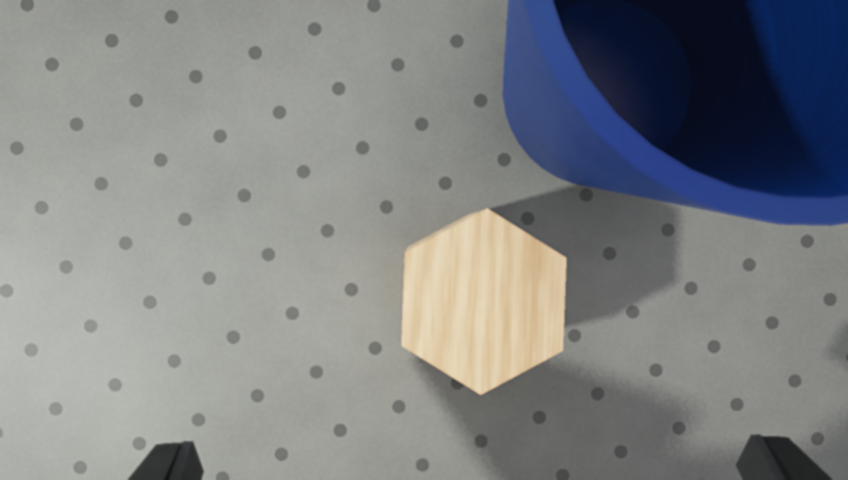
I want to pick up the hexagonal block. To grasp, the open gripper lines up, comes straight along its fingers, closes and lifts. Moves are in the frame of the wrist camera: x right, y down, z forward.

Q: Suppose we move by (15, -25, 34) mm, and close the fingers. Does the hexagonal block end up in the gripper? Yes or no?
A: Yes

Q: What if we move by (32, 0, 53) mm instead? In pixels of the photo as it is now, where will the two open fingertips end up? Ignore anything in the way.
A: (392, 385) and (758, 381)

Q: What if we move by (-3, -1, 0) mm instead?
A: (183, 451) and (725, 445)

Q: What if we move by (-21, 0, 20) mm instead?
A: (137, 422) and (598, 417)

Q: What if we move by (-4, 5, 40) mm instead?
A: (242, 416) and (641, 412)
